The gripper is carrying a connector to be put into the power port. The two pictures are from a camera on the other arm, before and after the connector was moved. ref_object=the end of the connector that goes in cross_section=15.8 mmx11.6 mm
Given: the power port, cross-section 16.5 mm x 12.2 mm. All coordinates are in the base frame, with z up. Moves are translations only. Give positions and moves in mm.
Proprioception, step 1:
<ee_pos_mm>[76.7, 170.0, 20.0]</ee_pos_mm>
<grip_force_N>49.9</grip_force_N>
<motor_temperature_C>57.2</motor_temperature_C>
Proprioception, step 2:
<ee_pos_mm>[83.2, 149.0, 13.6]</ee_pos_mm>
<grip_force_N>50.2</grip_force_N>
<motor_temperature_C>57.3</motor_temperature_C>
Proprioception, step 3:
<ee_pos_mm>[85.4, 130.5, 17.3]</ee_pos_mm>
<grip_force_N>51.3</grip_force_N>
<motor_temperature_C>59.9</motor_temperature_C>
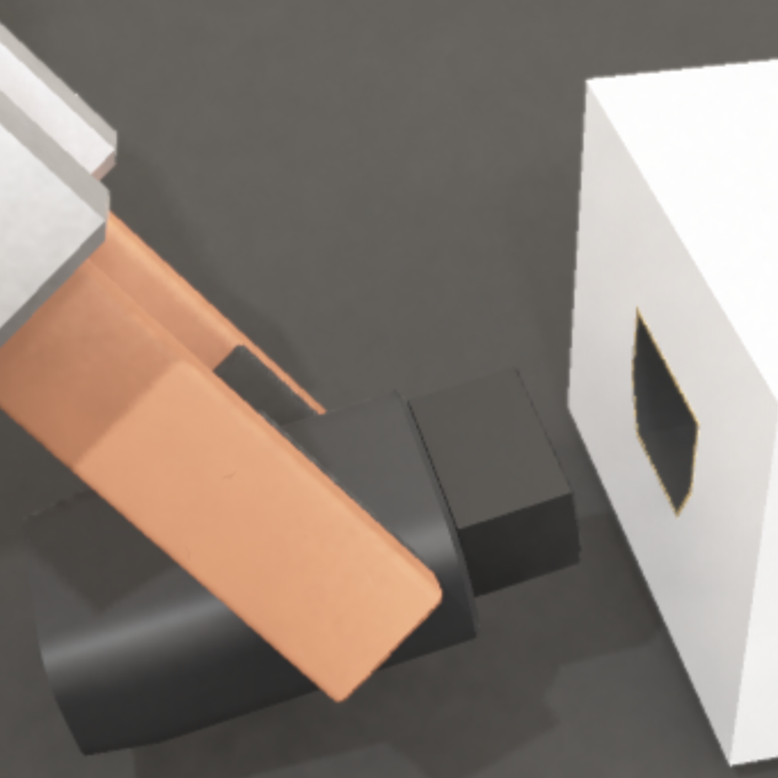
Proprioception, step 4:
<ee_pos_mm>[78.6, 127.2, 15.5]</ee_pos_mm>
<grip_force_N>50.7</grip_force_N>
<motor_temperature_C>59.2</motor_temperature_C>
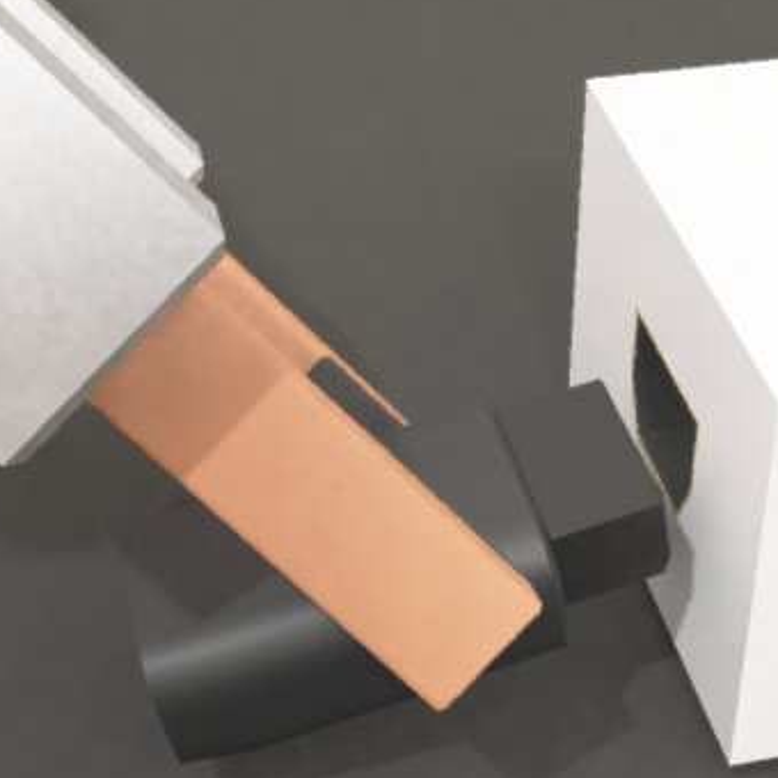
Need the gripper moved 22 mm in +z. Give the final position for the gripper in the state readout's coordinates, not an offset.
[78.6, 127.2, 37.5]
